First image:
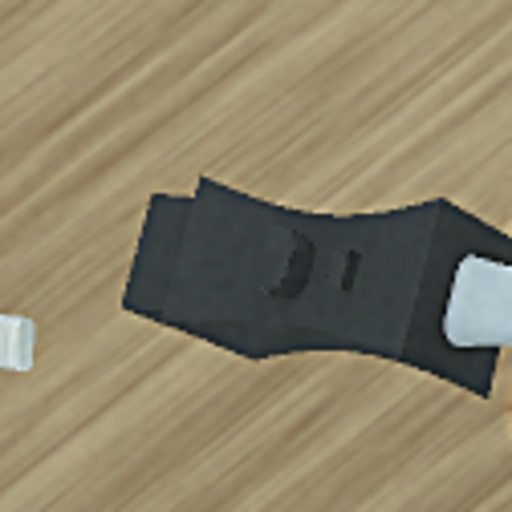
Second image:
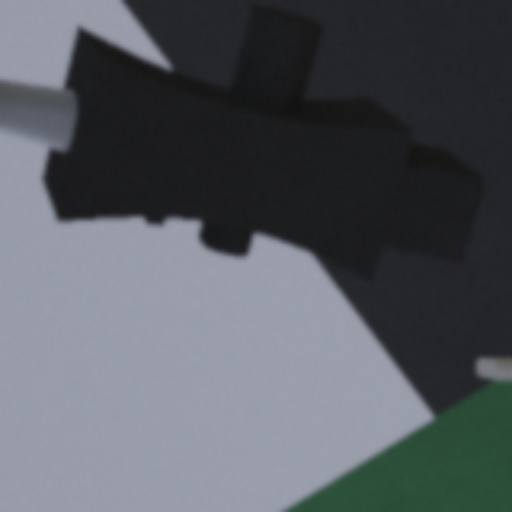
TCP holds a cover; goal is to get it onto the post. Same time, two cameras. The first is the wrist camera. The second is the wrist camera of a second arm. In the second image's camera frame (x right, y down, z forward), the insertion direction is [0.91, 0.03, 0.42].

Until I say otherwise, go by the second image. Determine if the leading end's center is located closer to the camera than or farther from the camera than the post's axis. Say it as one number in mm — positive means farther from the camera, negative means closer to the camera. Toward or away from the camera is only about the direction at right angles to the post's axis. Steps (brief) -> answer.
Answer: The second image: leading end at (454, 205), post at (486, 368)
The first image: leading end at (162, 261), post at (26, 344)
Let g be the gap along the axis, d the offset away from the second image's camera, and s the offset downward in the second image
s ≈ -15.7 mm
In the second image it looks 3.4 mm out along the axis: 0.93 g + 0.36 d + 0.02 s = 3.4
In the first image it looks -10.2 mm across the axis (down is positive): -0.99 d + 0.14 s = -10.2
Solving: g = 0.9 mm, d = 8.1 mm
So: 8.1
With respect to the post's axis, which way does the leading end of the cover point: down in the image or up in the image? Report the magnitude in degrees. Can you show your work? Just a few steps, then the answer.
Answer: Leading end at (454, 205)
30 mm back along its center line: (154, 139)
If it were straight, that would be at (145, 188)
The difference has a component of 48.5 px up in the image
At about 10.97 px/mm, that's 48.5 / 10.97 = 4.4 mm
Its rear end leans asin(4.4 / 30) = 8° that way, so its leading end points down in the image
So: down, 8 degrees
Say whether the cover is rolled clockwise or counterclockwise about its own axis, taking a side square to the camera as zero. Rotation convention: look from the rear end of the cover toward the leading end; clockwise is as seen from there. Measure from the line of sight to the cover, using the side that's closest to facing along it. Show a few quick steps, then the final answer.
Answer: Across its leading end, its midline runs from (442, 246) to (467, 163)
Square to the camera, that would run from (445, 248) to (464, 162)
So it's rolled about 11° clockwise
So: clockwise
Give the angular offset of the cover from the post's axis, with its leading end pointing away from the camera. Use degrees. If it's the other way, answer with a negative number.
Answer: 3
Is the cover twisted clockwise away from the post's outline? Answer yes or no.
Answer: Yes
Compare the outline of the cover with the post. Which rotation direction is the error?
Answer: Clockwise
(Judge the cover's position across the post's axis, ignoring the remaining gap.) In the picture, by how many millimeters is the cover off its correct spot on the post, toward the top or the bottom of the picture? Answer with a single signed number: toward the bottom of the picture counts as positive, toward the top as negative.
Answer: -15.7 mm
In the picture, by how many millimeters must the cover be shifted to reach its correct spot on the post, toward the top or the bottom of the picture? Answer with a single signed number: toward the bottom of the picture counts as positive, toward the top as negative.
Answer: +15.7 mm
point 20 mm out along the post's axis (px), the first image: (153, 361)
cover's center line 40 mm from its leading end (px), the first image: (487, 303)
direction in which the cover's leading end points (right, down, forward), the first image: [-0.78, -0.11, 0.61]
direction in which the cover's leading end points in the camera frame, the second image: [0.87, 0.17, 0.46]
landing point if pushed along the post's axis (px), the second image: (462, 206)
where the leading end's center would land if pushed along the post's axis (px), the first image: (157, 261)
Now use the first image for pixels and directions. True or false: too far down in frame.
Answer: False
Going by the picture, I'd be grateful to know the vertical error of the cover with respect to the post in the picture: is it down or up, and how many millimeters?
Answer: Up, 9.6 mm
